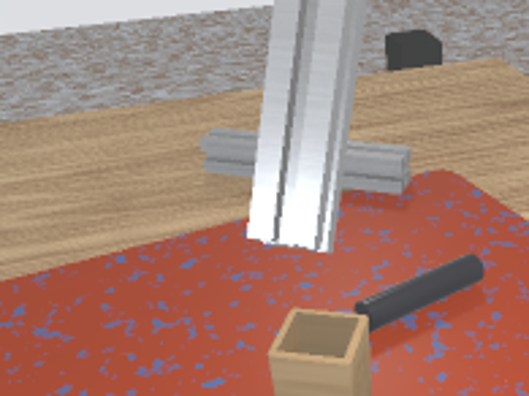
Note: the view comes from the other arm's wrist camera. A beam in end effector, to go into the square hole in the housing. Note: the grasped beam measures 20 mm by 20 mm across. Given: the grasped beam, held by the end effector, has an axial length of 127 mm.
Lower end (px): x=291, y=246
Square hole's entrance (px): x=319, y=334
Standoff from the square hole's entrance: 29.8 mm
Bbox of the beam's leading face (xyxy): [247, 237, 332, 253]
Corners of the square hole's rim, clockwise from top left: x=296, y=312, x=359, y=318, x=343, y=358, x=276, y=351
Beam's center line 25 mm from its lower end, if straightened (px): x=280, y=162
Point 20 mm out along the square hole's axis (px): x=313, y=280
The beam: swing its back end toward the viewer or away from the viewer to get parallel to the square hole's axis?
Toward
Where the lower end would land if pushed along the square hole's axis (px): x=302, y=328
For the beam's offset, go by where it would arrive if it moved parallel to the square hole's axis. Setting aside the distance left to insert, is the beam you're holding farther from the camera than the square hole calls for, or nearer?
Farther
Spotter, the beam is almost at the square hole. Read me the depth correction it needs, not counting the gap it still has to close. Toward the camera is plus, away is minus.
+4.0 mm
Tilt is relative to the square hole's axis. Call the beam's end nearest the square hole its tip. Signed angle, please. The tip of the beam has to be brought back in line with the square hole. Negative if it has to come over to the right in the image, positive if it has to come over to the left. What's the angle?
-14°
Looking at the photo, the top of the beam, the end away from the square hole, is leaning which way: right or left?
right
